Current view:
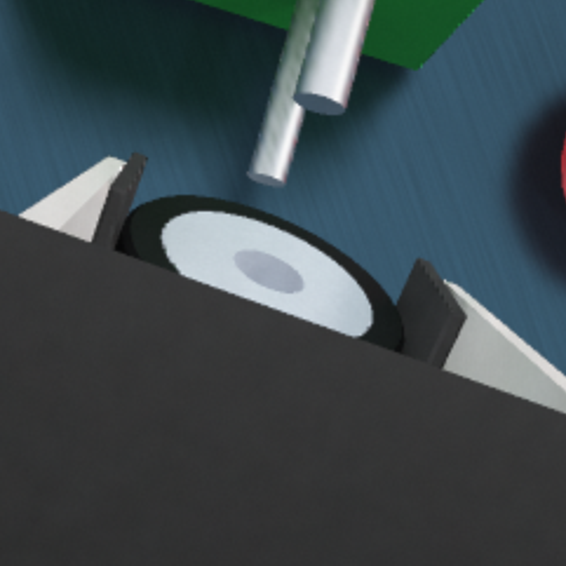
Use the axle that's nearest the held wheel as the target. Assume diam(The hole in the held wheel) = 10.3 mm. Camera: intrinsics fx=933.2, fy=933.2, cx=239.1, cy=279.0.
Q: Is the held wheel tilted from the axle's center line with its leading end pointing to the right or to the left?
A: Right

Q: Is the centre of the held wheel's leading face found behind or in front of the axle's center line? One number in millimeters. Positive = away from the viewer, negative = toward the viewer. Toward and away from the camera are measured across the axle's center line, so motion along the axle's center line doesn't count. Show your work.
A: Leading end at (269,270), axle at (318,104)
Gap along the axis ≈ 25.7 mm
Pushed straight on, it lands at (318,92)
Its miss has a component of 10.8 px toward the viewer
Scale that way ≈ 2.42 px/mm
Offset = 10.8 / 2.42 = 4.5 mm
Answer: -4.5

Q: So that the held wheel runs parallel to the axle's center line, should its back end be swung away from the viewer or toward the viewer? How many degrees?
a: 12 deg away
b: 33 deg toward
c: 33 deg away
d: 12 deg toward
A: b
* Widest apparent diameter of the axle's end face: 54 px
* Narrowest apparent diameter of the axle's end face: 18 px
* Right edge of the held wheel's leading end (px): (407,330)
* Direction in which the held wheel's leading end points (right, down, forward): [0.37, -0.82, -0.44]
